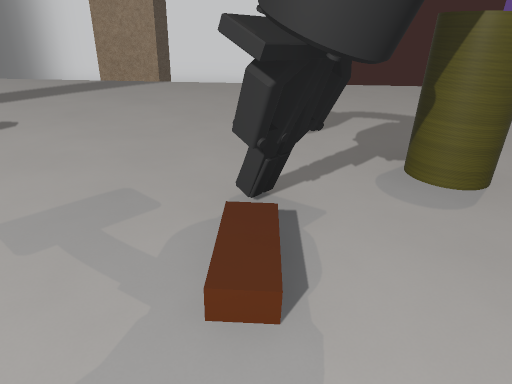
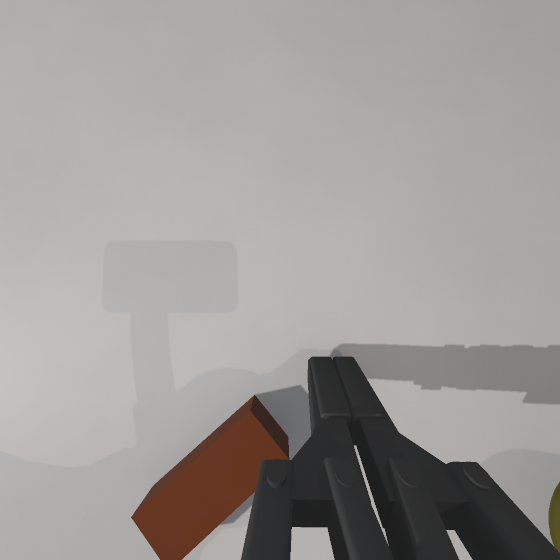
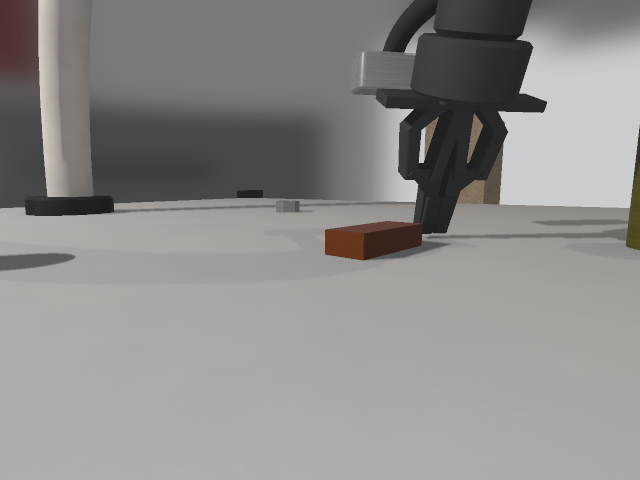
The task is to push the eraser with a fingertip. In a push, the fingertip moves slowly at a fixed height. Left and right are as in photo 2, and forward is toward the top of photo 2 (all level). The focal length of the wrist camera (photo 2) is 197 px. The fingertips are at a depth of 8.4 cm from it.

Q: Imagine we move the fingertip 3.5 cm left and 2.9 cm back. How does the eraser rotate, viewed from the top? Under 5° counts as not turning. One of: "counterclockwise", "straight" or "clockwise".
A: straight
